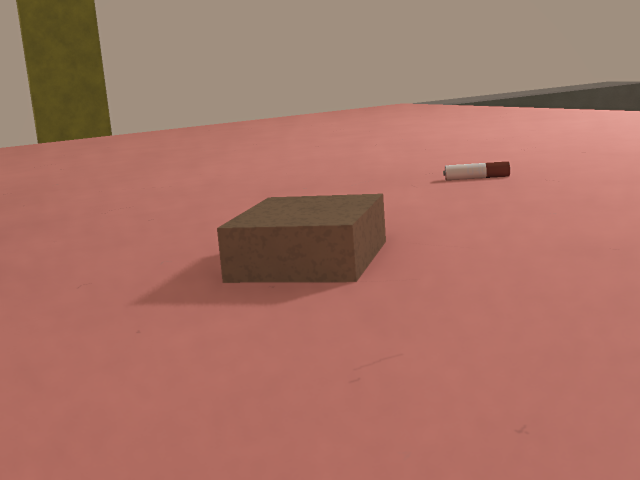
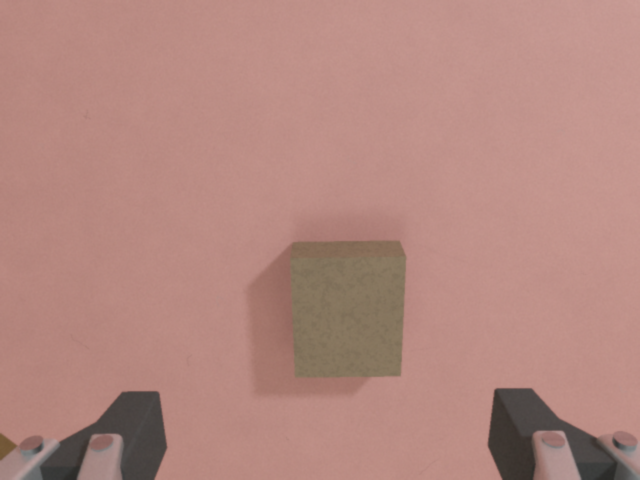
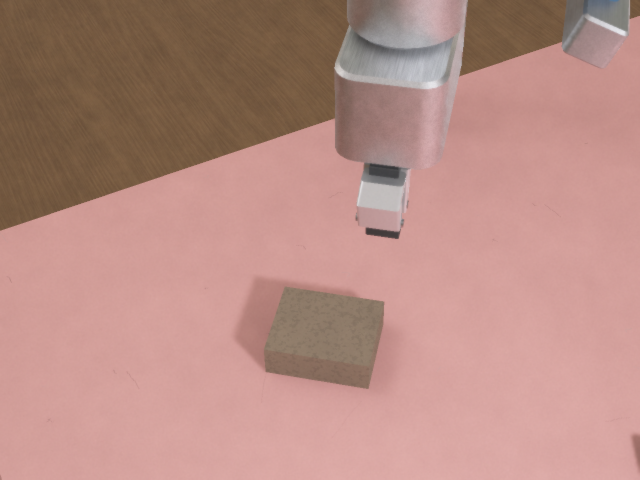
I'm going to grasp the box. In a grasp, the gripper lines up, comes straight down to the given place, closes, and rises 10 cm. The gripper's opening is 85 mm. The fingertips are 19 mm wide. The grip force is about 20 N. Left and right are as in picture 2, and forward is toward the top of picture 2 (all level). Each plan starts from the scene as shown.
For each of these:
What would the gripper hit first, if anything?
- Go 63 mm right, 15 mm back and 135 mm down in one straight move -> The box
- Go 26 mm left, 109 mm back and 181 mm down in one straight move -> The box
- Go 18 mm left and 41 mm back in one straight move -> Nothing
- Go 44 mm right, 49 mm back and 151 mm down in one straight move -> The box
